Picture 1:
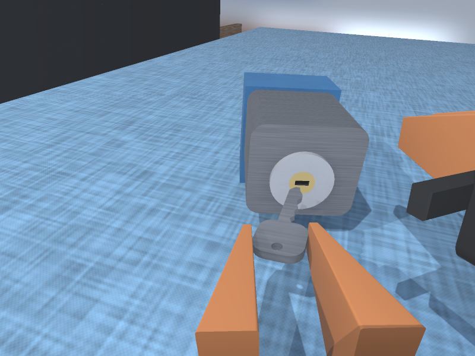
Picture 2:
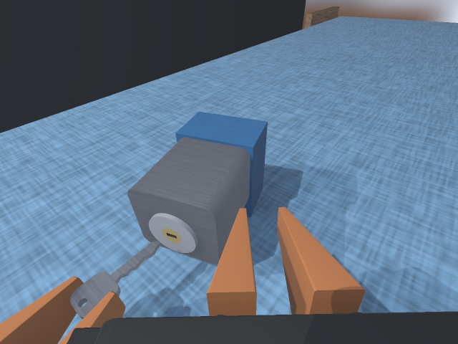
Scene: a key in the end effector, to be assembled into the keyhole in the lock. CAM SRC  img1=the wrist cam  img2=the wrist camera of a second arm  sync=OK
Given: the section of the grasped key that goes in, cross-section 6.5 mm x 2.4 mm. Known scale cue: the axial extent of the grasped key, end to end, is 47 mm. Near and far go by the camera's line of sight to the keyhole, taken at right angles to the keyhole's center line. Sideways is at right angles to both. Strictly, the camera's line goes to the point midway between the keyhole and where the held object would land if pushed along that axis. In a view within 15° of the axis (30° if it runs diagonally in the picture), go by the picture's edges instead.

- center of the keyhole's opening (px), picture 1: (301, 183)
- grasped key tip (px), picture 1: (297, 189)
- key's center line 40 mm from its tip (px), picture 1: (278, 244)
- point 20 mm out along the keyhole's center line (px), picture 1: (310, 207)
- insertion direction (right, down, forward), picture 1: [0.00, -0.51, 0.86]
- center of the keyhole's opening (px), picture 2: (171, 235)
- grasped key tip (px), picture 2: (159, 243)
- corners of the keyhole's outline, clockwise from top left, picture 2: (166, 232), (176, 235), (177, 238), (167, 235)
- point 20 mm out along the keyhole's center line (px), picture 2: (151, 265)
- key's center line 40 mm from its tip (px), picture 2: (90, 299)
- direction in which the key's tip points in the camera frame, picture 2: [0.64, -0.49, 0.59]
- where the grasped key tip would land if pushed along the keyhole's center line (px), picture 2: (166, 233)
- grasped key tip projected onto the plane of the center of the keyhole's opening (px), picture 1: (295, 181)
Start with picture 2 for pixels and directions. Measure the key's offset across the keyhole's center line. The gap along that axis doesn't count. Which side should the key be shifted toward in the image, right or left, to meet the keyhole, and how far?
Right, 3 mm
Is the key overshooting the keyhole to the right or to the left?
left
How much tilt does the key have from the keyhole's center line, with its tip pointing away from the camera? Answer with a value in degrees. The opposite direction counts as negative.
-10
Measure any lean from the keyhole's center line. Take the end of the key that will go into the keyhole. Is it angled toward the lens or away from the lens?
Toward the lens
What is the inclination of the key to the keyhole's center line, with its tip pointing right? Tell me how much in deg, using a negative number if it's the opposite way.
16
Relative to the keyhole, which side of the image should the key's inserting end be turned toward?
Left
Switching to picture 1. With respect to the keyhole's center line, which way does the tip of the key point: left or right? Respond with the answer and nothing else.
right
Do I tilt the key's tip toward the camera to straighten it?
Yes.
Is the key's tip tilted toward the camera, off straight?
No.
